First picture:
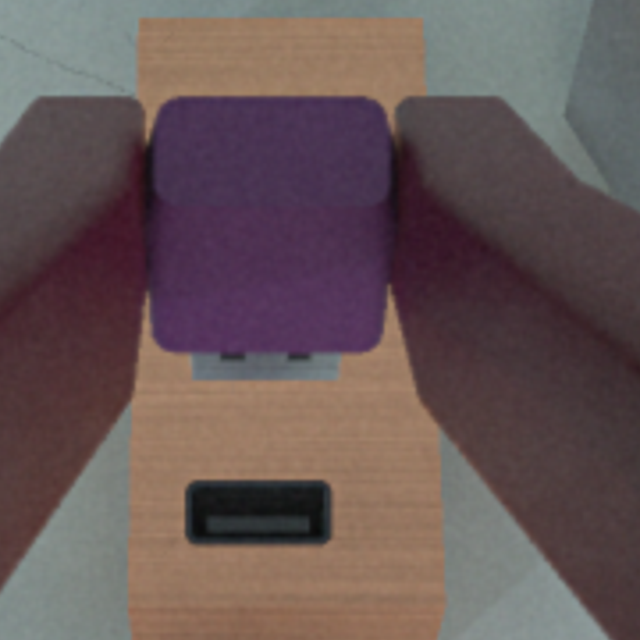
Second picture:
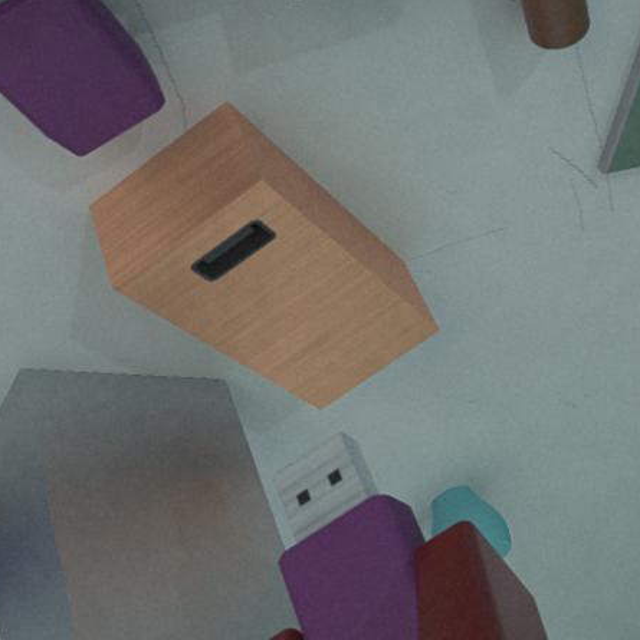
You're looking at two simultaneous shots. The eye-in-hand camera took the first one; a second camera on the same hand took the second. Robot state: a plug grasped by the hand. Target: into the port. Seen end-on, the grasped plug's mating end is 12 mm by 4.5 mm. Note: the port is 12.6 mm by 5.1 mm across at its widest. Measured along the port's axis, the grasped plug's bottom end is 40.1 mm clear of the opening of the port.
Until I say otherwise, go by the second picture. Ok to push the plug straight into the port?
Yes. It's lined up and straight, so guide it straight in.
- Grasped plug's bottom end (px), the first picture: (264, 356)
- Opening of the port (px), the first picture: (258, 512)
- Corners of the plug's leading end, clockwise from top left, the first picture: (191, 330), (337, 330), (338, 382), (191, 382)
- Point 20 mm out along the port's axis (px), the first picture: (261, 442)
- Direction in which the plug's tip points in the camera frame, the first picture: [0.00, 0.45, 0.89]
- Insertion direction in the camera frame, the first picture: [0.00, 0.45, 0.89]
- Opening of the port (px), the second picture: (233, 251)
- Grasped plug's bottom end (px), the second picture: (314, 457)
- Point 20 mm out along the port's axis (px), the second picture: (270, 346)
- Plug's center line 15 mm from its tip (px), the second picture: (351, 551)
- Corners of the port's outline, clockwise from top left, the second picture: (193, 266), (255, 221), (273, 236), (212, 279)
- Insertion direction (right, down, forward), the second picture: [-0.36, -0.74, 0.57]
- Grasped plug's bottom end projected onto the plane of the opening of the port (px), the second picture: (234, 252)
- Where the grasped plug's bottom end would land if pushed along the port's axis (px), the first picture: (259, 510)
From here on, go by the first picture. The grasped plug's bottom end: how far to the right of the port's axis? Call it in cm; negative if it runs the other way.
0.01
